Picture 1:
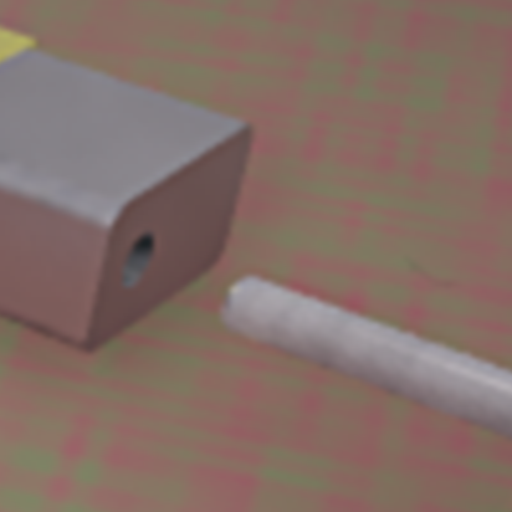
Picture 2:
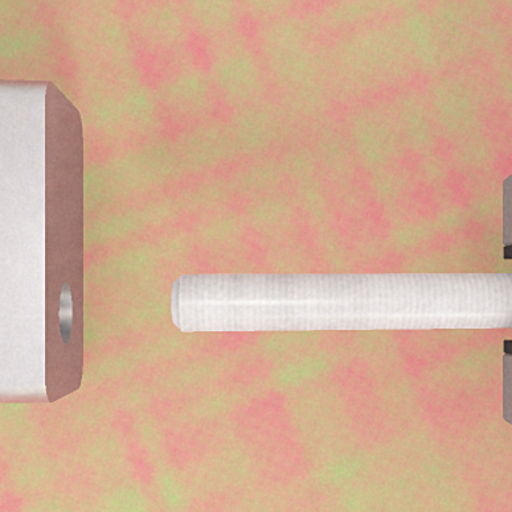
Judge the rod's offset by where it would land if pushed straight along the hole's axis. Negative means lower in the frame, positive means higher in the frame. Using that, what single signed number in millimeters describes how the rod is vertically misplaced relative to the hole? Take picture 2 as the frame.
+1.1 mm

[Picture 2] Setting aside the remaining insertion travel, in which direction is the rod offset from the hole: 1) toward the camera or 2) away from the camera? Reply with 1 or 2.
2

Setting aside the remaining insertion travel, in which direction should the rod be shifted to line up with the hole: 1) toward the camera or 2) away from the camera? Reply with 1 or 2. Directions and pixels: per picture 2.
1
